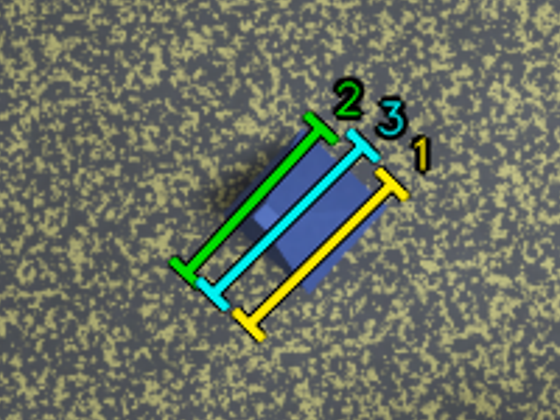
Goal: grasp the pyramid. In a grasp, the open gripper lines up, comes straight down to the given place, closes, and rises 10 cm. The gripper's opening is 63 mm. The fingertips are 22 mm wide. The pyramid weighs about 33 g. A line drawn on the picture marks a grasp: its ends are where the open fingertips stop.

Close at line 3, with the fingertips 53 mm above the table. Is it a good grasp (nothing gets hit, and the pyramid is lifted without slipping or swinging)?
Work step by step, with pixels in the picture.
Open fingertips: (212, 294) and (363, 145)
Way in: clear.
The fingers overlap it by 6 mm from their tips.
Width at the pads: 9 mm
Once gripped, the pads press on it about 15° from head-on.
Weight: about 33 g
Center of mass: (294, 212), 0 mm horizontally from the middle of where it's gripped
The pads can hold that.
Answer: Yes.
